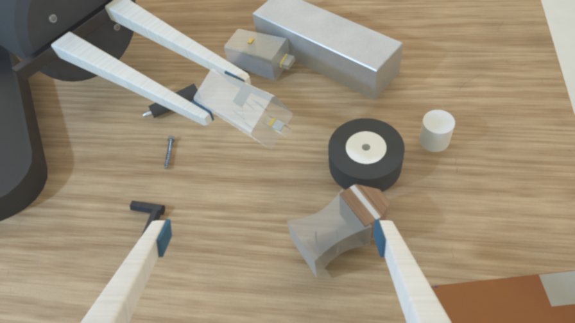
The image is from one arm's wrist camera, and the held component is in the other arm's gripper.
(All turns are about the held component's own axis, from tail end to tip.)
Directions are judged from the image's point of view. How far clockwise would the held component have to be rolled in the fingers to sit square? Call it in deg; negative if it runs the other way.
24
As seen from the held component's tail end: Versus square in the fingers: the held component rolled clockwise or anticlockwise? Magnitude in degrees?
24° clockwise
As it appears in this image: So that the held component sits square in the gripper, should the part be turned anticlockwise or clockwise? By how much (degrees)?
24° clockwise
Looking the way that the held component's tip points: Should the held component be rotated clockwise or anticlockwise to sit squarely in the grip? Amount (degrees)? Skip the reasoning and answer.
24° anticlockwise
